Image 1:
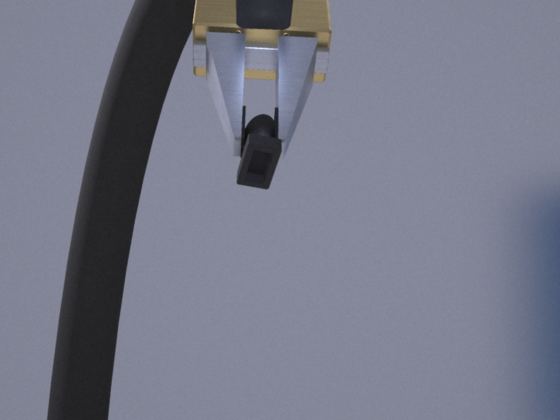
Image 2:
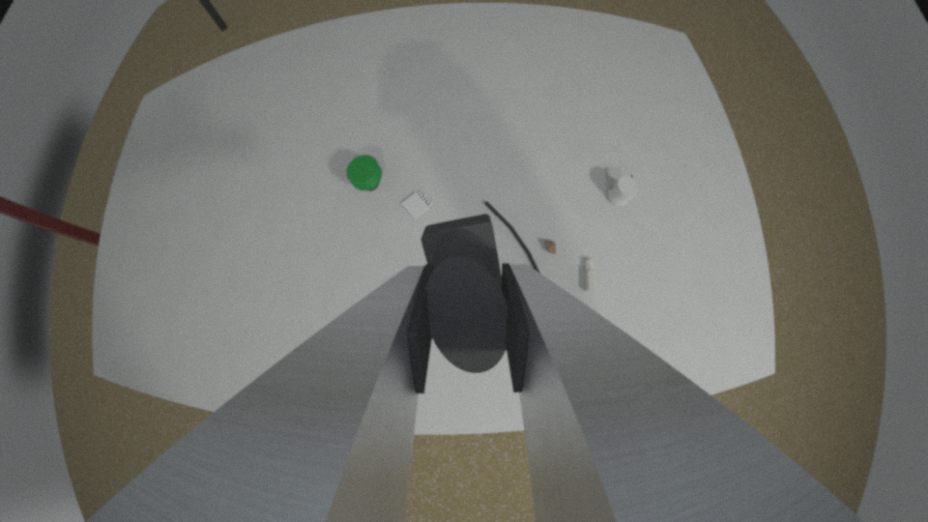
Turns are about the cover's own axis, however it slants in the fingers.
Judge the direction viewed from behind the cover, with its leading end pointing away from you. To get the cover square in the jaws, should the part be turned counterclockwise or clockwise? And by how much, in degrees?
11 degrees clockwise
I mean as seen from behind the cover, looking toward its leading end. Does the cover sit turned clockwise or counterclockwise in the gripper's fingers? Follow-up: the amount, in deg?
11 degrees counterclockwise
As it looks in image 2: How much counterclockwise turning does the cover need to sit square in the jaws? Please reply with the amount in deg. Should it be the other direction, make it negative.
-11
